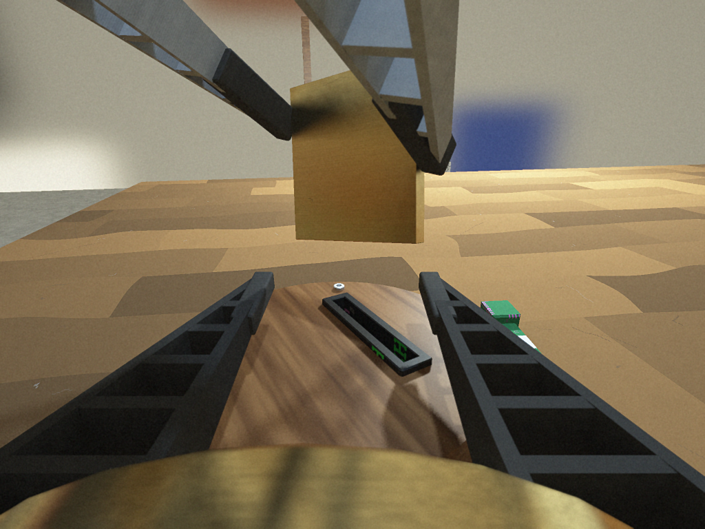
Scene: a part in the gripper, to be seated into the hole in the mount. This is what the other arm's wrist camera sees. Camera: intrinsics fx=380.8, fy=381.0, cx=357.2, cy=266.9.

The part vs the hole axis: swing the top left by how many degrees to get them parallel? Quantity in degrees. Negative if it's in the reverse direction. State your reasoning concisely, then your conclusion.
Leading end at x=353, y=240
50 mm back along its center line: x=350, y=79
If it were straight, that would be at x=351, y=69
The difference has a component of 2.3 px left
At about 3.4 px/mm, that's 2.3 / 3.4 = 0.7 mm
Its top leans asin(0.7 / 50) = 1° that way, so its leading end points right
Answer: -1
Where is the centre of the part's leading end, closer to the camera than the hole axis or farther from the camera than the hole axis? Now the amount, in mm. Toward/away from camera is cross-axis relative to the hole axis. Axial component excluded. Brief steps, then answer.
Leading end at x=353, y=240, hole at x=369, y=324
Gap along the axis ≈ 33.2 mm
Pushed straight in, it lands at x=354, y=328
Its miss has a component of 4.3 px closer to the camera
Scale that way ≈ 1.43 px/mm
Offset = 4.3 / 1.43 = 3.0 mm
Answer: 3.0 mm closer
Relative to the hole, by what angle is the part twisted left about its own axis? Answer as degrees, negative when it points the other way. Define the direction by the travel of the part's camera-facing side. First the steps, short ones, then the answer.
Across its leading end, its midline runs from x=300, y=239 to x=420, y=243
Matched to the hole, that would run from x=322, y=237 to x=397, y=245
So it's rolled about 23° right
Answer: -23
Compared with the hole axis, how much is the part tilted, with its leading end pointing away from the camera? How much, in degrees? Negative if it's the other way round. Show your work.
If it were straight, the part would be seen about 72° from end-on
It's seen about 86° from end-on
Its top leans 86 - 72 = 14° farther from the camera, so its leading end points closer to the camera
Answer: -14
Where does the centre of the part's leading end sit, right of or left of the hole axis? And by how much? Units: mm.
5.5 mm left
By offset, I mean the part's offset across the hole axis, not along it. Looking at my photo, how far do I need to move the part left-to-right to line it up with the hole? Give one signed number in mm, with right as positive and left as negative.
+5.5 mm
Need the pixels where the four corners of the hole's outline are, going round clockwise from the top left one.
x=332, y=299, x=344, y=296, x=418, y=355, x=403, y=361
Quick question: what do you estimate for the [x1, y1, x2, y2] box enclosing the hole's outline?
[332, 296, 418, 361]
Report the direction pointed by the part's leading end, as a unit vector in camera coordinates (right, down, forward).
[0.02, 0.99, 0.14]
